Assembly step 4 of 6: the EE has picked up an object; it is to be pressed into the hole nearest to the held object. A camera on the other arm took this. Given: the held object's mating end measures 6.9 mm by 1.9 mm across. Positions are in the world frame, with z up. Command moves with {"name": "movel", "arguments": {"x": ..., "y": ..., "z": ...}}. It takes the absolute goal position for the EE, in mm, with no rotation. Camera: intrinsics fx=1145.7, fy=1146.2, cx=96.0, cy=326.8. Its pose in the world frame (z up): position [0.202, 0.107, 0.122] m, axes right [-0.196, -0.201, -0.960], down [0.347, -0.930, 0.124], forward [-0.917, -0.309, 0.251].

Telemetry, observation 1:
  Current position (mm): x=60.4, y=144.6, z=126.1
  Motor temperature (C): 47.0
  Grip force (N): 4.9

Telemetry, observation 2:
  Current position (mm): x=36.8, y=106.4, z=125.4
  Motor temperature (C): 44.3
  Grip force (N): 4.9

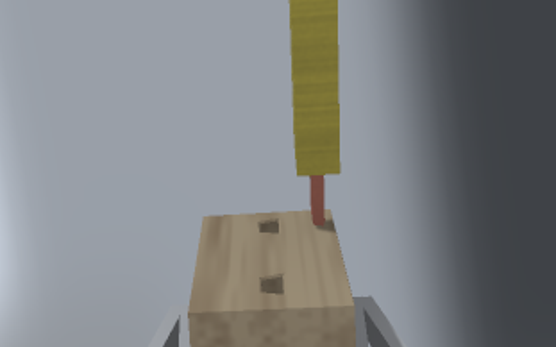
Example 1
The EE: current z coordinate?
125.4
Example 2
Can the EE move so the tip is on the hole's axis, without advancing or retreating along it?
{"name": "movel", "arguments": {"x": 36.9, "y": 107.2, "z": 132.6}}
